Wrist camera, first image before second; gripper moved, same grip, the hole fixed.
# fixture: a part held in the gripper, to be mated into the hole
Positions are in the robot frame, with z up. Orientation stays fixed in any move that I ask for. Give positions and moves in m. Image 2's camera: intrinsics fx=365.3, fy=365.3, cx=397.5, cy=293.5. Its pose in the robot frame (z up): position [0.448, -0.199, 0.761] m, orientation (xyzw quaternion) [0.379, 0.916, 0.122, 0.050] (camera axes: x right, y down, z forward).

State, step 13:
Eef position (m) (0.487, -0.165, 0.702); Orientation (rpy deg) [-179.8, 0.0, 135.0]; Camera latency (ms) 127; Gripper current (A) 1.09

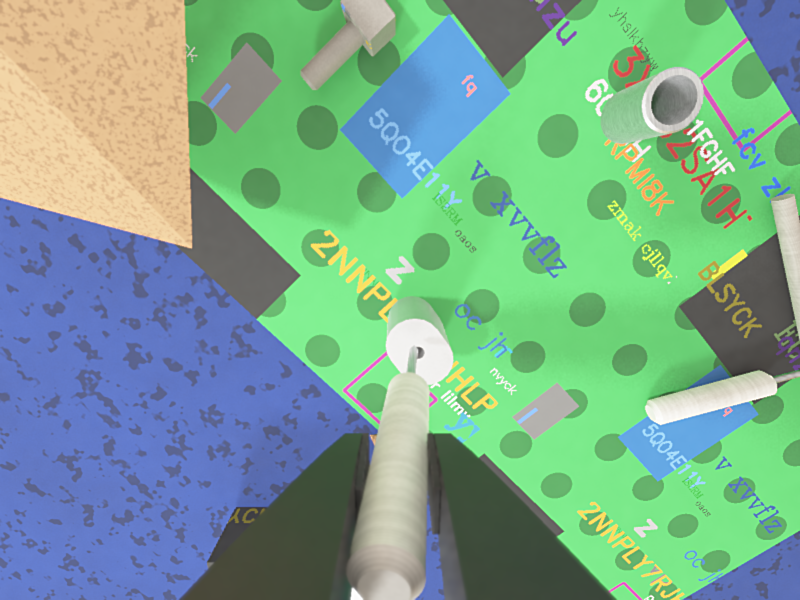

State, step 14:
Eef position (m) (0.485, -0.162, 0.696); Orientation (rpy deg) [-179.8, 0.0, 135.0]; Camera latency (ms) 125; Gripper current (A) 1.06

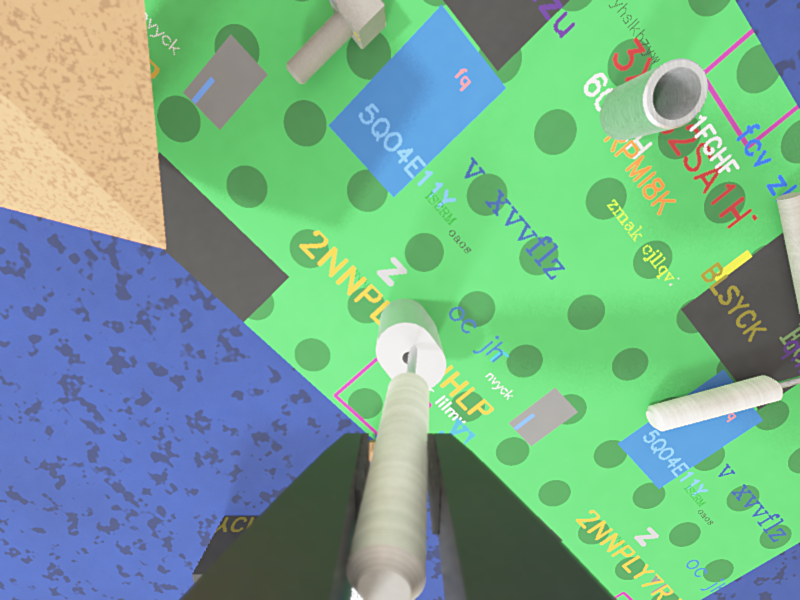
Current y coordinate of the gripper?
-0.162 m

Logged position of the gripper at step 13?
(0.487, -0.165, 0.702)

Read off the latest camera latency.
125 ms
